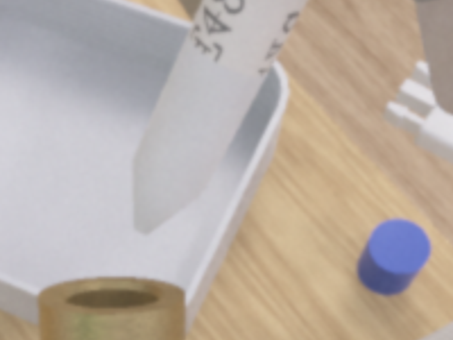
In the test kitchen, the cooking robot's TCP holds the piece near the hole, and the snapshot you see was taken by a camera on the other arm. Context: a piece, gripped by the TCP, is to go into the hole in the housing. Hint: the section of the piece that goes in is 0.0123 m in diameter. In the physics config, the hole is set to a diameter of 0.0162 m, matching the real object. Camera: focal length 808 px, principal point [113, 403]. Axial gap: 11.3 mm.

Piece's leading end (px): [142, 228]
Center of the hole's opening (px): [111, 293]
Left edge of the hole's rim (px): [64, 294]
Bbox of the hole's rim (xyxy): [64, 282, 158, 306]
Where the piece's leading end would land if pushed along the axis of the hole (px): [142, 295]

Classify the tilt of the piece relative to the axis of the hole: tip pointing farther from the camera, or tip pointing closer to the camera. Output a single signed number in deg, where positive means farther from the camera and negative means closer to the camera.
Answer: 26

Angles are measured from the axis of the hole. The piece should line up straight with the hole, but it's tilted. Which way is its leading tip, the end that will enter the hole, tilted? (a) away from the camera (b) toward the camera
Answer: a

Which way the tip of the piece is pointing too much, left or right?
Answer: It points too much to the left.

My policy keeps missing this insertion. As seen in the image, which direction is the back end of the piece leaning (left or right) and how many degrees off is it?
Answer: Right, 22 degrees

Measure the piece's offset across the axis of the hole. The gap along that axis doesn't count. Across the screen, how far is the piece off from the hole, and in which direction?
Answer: 5.2 mm to the right

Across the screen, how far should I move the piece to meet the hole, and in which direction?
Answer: 5.2 mm to the left
